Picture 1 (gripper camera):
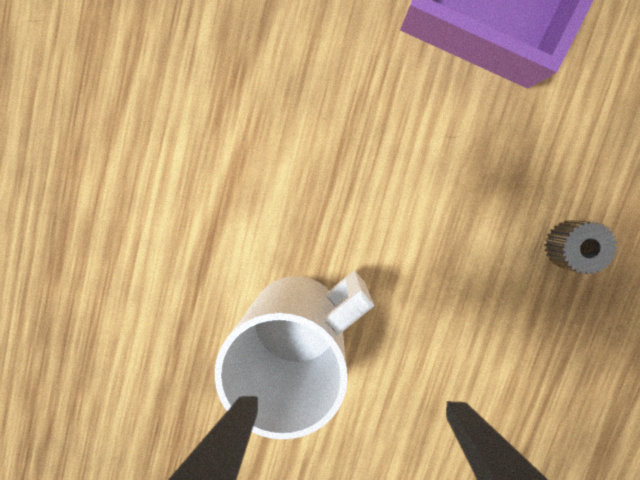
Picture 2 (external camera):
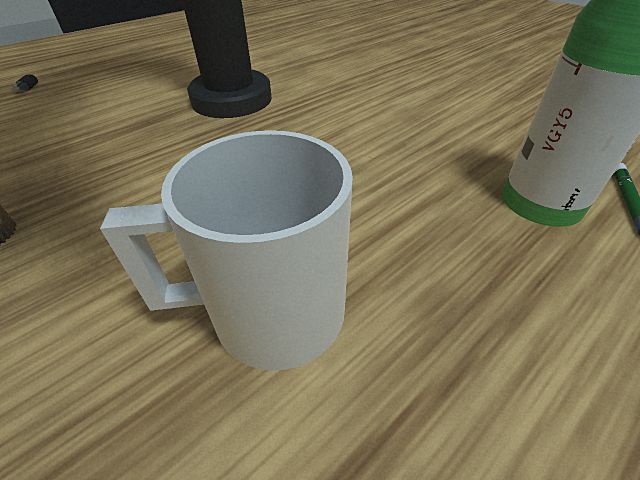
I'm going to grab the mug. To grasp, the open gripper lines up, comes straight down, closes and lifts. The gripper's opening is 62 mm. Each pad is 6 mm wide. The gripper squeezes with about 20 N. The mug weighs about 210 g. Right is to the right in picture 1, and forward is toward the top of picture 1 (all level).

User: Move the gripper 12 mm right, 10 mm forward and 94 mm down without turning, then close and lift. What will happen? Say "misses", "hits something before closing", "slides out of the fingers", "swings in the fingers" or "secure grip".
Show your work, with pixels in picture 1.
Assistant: Open fingertips: [310, 295] and [415, 297]
Their height above the table: 71 mm
Way in: clear.
The fingers overlap it by 7 mm from their tips.
They meet a corner or a slope.
That's too steep for friction to hold.
Answer: slides out of the fingers
